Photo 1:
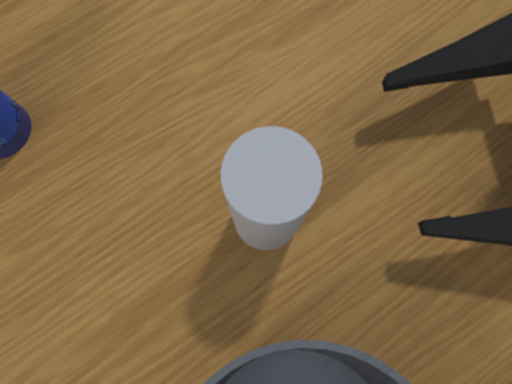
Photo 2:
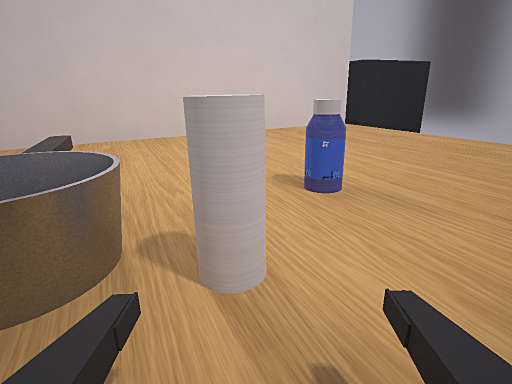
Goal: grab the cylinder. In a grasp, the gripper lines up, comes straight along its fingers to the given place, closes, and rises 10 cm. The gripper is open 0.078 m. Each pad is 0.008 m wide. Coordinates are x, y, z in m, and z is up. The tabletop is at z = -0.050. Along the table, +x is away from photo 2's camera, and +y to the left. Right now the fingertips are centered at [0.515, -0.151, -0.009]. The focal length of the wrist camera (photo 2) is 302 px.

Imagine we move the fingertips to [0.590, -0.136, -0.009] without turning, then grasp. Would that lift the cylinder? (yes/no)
yes

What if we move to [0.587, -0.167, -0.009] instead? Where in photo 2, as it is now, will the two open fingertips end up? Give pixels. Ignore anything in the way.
[217, 214] and [361, 211]

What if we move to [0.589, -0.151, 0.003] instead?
[186, 192] and [331, 189]
